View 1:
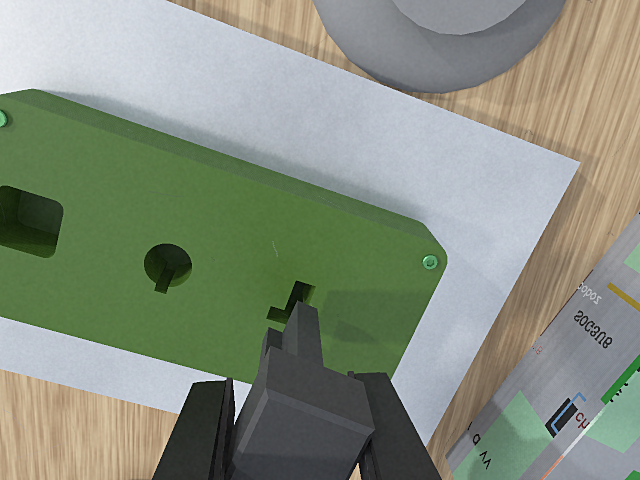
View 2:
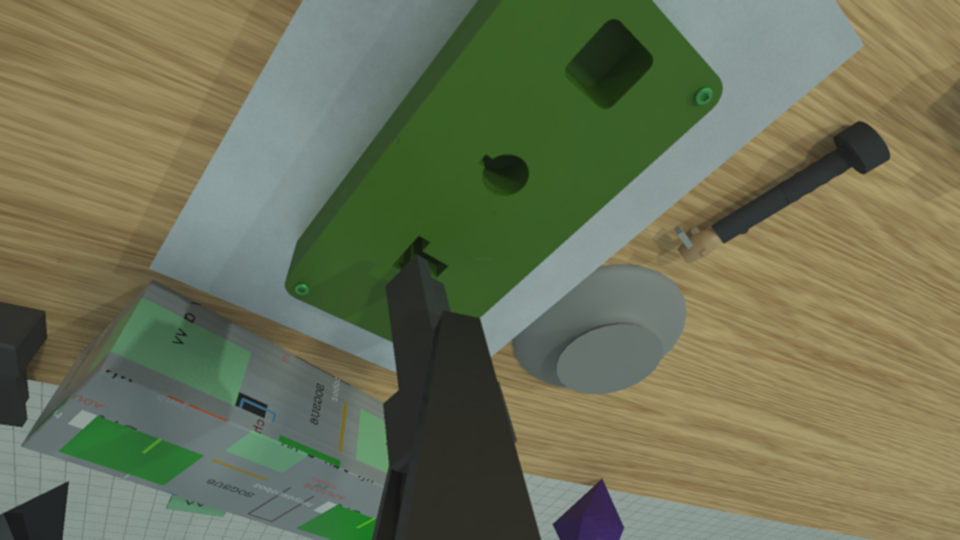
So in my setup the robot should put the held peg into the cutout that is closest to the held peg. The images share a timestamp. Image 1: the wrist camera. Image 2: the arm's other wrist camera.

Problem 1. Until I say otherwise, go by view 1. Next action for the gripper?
Swing the held peg's tail end 7.3° to the far side, pivoting on its leading end. Roll it 4.0° counterclockwise, as seen from its tail end. Shift the held peg 1 mm right and 2 mm to the near side. Then slide it straight in.

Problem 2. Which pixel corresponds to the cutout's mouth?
(297, 304)

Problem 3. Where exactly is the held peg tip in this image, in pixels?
(296, 325)

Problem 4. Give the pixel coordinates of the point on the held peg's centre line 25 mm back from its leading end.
(296, 368)

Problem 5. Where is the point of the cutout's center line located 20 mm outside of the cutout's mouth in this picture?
(299, 341)

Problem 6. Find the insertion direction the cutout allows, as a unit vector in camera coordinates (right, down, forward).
[-0.06, -0.36, 0.93]

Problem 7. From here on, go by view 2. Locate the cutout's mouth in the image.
(424, 261)

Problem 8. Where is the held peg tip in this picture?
(419, 278)

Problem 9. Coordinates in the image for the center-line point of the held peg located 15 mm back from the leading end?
(426, 314)

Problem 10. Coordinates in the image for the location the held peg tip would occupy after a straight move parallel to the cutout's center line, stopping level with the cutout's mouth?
(419, 259)

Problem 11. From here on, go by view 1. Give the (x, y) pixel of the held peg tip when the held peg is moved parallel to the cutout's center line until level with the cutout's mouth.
(296, 310)

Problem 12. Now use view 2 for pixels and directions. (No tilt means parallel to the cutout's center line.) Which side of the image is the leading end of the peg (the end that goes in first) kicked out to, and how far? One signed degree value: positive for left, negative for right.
7.4°
